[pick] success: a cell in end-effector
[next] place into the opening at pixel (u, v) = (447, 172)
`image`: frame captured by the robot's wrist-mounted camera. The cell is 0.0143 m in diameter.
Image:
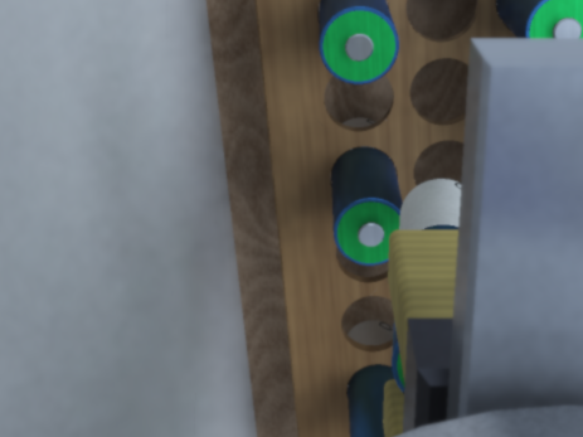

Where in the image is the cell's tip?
[441, 216]
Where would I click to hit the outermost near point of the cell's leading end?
[429, 179]
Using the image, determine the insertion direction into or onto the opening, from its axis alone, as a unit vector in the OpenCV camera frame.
[0.01, -0.35, 0.94]
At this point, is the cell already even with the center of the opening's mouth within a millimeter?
no
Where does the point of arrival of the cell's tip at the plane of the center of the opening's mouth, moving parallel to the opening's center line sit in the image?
[417, 139]
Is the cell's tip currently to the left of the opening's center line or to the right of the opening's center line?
left
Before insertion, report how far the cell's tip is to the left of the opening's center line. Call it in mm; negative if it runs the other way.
3.9
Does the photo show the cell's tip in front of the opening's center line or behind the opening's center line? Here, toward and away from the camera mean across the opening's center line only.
in front
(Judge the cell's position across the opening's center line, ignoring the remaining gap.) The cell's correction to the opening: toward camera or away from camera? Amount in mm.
Away from camera, 9.5 mm.
